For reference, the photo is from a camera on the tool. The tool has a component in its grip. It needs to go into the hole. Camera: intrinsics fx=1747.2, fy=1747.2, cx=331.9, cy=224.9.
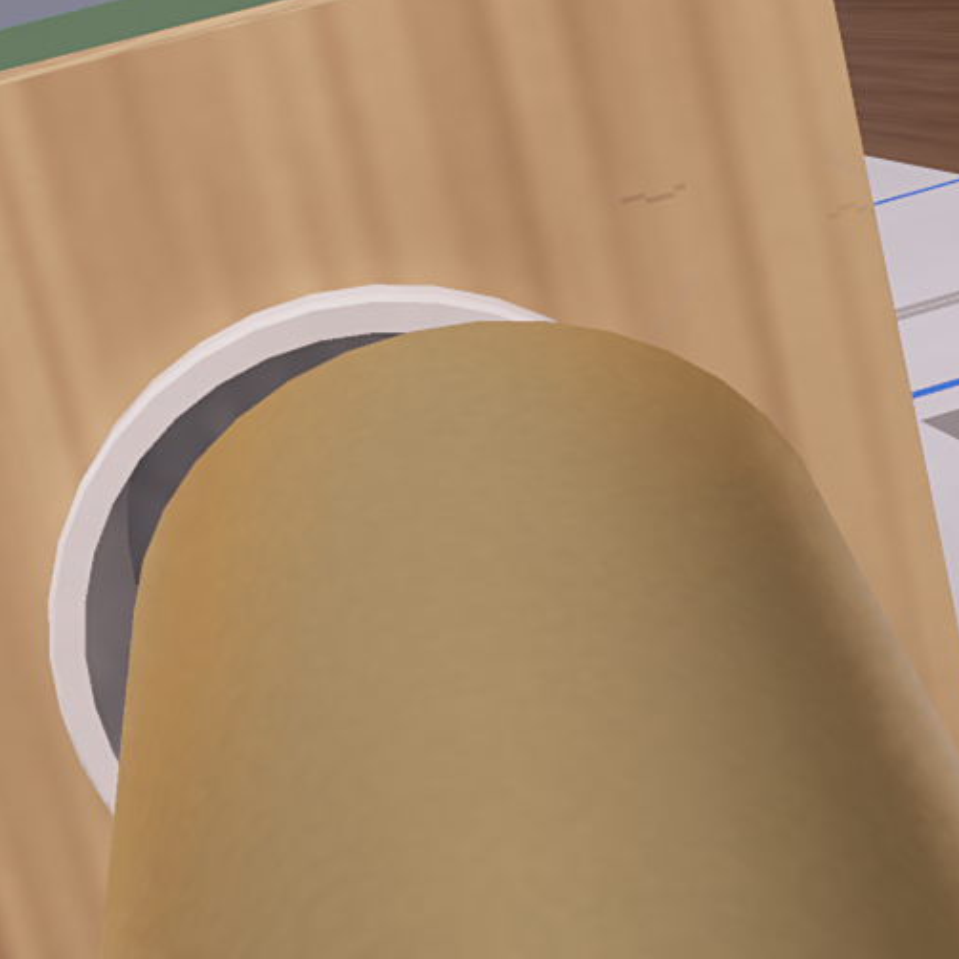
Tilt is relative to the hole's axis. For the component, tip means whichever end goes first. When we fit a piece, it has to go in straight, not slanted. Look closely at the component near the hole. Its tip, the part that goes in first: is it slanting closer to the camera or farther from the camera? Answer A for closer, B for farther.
A

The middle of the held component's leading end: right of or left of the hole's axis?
Right

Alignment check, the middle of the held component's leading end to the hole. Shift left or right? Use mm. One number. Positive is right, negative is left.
-5

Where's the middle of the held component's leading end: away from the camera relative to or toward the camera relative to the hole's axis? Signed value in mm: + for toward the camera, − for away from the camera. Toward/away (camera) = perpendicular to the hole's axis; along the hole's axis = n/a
5

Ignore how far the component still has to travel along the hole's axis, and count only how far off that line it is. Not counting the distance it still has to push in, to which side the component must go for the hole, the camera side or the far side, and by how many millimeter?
To the far side, 5 mm.

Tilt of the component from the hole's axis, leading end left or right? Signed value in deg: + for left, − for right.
1
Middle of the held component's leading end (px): (488, 633)
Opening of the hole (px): (396, 637)
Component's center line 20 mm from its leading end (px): (544, 920)
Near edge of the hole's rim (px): (360, 334)
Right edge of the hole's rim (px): (709, 603)
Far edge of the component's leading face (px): (513, 894)
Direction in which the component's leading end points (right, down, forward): [-0.04, -0.42, 0.91]
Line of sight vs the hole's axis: 23°

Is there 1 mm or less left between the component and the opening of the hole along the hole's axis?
No
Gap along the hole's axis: 13 mm
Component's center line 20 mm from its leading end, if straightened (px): (523, 820)
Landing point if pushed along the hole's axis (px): (473, 549)
